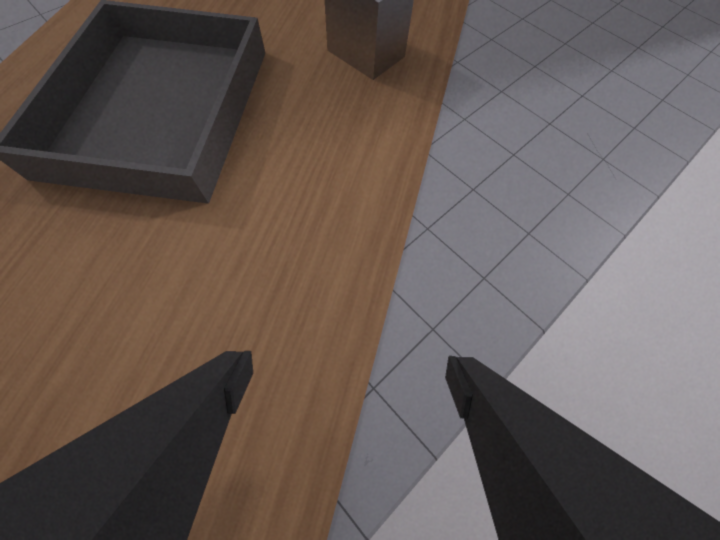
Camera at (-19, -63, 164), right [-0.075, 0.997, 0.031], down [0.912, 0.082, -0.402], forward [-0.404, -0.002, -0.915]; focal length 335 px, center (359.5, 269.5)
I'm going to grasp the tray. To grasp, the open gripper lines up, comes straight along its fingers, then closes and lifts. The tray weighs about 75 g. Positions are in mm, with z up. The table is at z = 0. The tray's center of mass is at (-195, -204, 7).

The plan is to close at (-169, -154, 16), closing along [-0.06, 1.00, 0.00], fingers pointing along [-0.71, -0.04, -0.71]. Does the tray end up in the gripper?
Yes.
